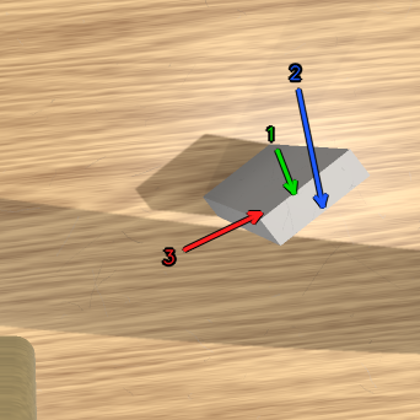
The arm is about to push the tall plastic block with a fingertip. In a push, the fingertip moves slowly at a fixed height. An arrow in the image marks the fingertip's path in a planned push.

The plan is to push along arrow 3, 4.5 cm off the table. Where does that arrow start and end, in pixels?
From (184, 249) to (260, 213)

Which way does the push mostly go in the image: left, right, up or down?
right

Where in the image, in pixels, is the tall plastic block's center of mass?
(274, 187)

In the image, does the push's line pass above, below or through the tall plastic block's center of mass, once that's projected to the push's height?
Below it

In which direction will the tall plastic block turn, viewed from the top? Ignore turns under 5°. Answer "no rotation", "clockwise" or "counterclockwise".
counterclockwise
